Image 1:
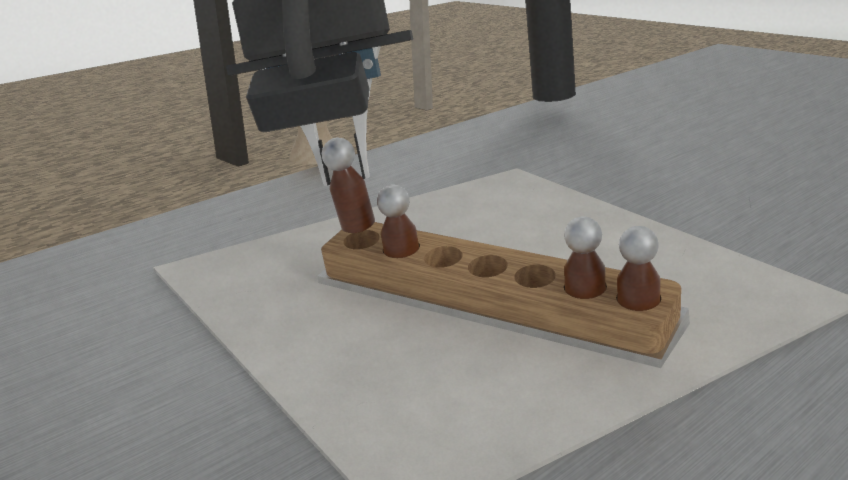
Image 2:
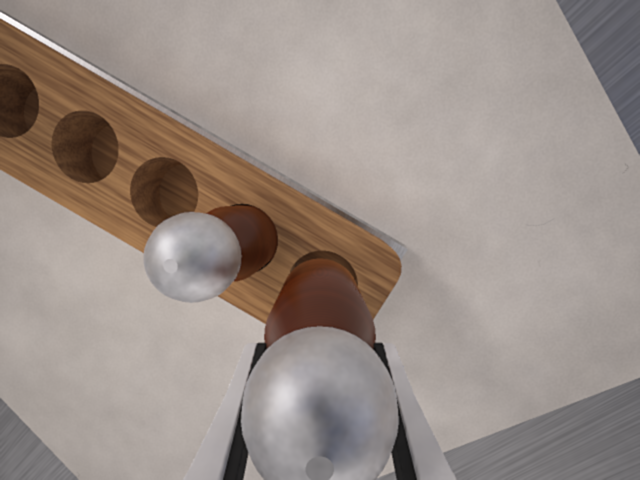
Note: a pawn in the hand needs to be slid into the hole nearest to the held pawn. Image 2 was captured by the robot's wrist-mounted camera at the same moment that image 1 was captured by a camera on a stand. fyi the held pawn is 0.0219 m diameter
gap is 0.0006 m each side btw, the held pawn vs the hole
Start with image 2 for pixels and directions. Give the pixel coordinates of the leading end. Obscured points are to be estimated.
[320, 295]
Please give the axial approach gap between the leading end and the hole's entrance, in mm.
12 mm
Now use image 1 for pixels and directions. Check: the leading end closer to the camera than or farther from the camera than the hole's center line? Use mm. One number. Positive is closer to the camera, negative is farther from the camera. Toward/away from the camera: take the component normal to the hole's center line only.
0
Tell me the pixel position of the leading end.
[358, 223]
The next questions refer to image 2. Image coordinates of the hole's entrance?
[322, 285]
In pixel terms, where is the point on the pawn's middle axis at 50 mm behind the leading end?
[319, 408]
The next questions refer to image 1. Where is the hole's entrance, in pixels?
[361, 239]
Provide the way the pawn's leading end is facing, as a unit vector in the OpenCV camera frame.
[0.20, 0.83, 0.52]
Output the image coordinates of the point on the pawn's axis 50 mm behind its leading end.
[338, 153]
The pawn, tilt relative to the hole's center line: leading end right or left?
right
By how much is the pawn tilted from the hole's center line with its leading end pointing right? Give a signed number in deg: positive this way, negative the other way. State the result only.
4
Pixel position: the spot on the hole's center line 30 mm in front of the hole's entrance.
[353, 198]
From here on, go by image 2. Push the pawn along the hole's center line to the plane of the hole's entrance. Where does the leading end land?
[322, 285]
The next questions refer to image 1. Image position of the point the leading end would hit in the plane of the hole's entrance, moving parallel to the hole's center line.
[361, 239]
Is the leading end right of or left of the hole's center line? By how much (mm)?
0 mm
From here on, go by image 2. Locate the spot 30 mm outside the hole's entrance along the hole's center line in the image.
[313, 320]
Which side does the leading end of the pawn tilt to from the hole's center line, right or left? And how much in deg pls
left, 4°
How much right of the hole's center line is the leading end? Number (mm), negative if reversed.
0
